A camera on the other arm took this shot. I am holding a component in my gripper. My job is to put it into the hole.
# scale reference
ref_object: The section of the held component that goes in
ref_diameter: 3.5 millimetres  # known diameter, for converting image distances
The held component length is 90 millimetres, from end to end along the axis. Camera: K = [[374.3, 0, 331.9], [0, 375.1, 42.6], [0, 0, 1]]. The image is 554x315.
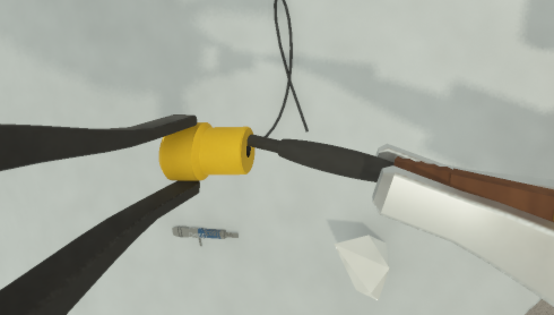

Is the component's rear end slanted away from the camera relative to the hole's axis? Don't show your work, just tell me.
No

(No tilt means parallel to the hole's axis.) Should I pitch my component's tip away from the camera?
No.

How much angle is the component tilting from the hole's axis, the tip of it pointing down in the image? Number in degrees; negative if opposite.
-12

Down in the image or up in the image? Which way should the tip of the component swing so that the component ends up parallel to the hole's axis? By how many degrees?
12 deg down

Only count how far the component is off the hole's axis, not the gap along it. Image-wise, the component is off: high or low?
High

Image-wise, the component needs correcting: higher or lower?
Lower

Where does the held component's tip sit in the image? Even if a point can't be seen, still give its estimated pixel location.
(250, 140)

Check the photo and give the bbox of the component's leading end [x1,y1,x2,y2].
[246, 134, 254, 146]

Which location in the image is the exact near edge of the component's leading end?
(246, 139)

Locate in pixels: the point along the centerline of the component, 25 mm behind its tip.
(326, 157)

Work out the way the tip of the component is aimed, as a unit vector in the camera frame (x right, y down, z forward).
[-0.91, -0.08, 0.41]

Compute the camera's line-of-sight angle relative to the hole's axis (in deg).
72

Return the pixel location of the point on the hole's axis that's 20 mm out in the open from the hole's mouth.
(315, 149)

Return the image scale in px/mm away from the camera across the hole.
1.1

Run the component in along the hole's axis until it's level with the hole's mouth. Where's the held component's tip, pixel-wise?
(248, 140)
